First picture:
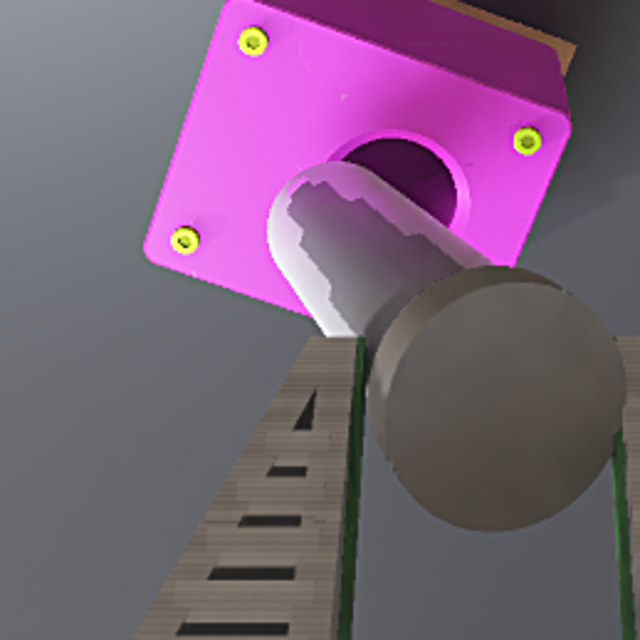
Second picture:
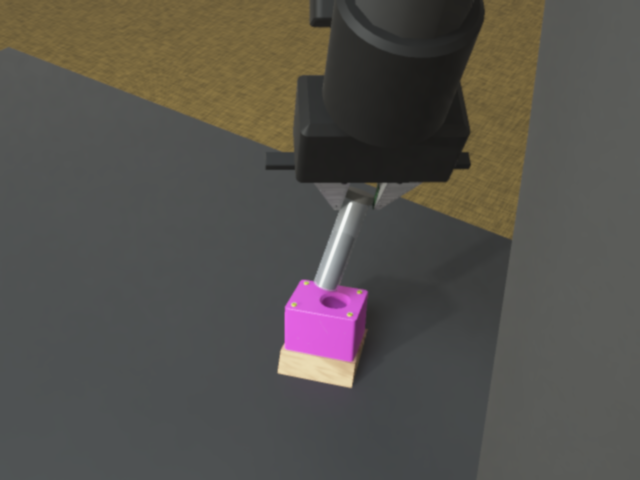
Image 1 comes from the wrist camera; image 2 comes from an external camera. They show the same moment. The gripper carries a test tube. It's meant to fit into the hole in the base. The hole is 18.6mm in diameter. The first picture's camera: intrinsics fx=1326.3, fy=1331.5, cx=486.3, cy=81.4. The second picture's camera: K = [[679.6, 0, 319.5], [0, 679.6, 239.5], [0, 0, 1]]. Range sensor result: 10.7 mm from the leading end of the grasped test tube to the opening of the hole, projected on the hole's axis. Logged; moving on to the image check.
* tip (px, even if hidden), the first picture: [332, 225]
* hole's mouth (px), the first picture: [392, 203]
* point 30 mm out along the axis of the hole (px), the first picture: [375, 297]
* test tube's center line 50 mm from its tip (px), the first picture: [434, 331]
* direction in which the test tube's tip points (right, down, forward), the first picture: [-0.31, -0.11, 0.94]
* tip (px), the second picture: [325, 286]
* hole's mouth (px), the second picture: [335, 300]
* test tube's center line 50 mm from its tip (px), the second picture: [349, 222]
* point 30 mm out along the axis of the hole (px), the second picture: [337, 263]
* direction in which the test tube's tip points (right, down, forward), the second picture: [-0.33, 0.92, 0.23]
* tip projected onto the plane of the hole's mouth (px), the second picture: [324, 299]
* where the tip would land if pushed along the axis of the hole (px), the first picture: [340, 196]

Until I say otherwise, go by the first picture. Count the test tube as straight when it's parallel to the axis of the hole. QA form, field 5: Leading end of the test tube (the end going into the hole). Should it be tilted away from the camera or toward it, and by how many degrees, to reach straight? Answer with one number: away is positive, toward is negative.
-14.3°

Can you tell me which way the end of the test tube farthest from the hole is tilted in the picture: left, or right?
Right

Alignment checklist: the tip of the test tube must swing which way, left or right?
right

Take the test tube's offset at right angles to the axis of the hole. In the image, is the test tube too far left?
Yes

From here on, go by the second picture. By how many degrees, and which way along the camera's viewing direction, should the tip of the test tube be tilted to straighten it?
12.8° away from the camera

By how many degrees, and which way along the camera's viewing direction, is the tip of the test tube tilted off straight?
12.8° toward the camera
